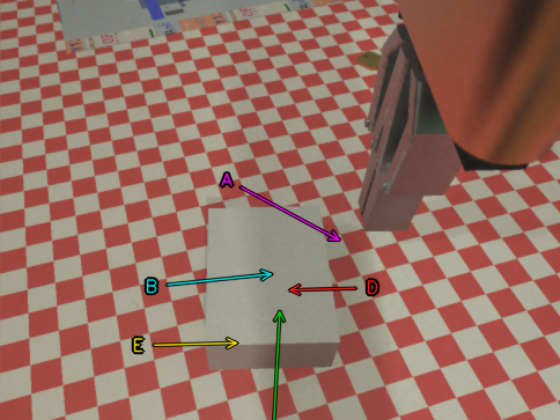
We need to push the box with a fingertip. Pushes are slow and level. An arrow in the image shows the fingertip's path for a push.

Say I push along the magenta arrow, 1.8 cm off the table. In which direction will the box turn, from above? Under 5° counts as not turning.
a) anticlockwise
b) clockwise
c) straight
b
